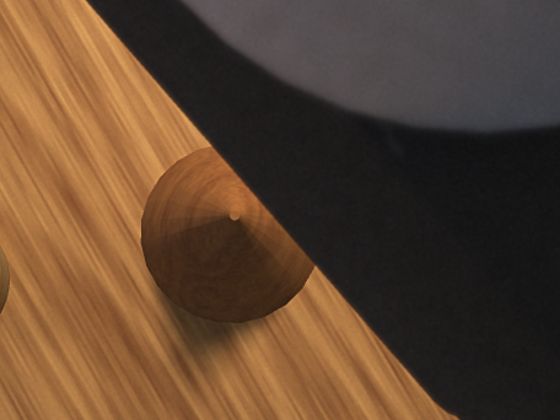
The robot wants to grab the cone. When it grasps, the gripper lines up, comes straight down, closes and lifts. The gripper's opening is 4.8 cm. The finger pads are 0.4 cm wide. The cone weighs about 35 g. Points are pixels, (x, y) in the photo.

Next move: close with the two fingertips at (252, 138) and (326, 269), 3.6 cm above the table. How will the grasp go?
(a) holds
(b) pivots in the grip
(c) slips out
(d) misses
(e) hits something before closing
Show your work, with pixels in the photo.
Way in: clear.
Between the pads: nothing. They close 0.6 cm to the side of it.
Answer: d
